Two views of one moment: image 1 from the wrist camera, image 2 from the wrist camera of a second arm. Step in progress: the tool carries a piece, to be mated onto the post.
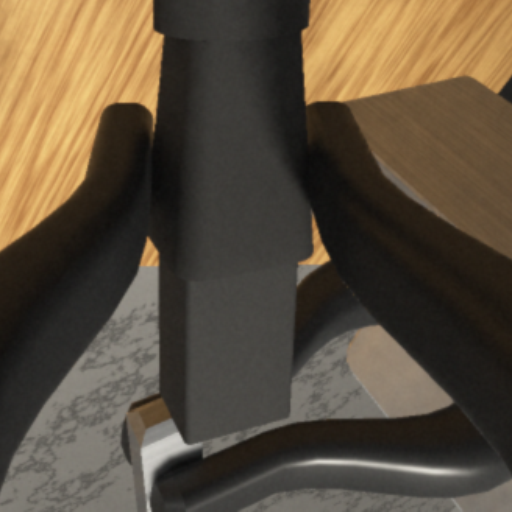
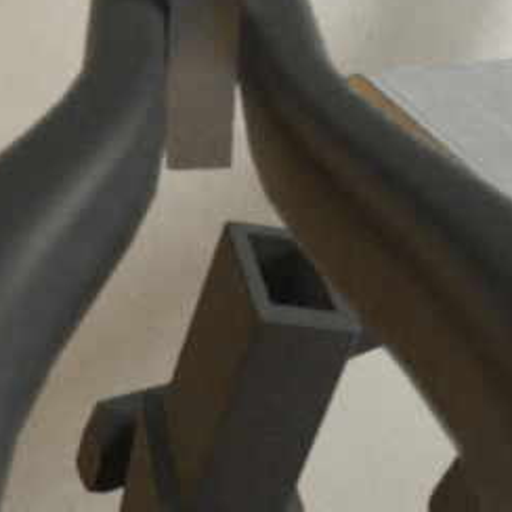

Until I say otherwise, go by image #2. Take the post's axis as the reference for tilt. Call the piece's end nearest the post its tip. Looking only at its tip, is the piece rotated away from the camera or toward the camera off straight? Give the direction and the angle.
Away from the camera, 11.6°

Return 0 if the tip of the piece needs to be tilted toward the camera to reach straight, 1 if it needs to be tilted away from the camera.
0

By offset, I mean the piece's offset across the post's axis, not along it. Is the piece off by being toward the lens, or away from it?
Toward the lens, 3.0 mm.

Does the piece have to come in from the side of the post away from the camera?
No

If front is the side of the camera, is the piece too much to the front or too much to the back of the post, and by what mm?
Too much to the front, 3.0 mm.

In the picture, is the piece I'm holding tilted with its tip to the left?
No

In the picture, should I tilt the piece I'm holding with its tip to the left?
Yes

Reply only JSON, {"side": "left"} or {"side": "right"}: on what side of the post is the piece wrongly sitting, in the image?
{"side": "right"}

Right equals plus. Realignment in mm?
-9.4 mm

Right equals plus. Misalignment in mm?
9.4 mm
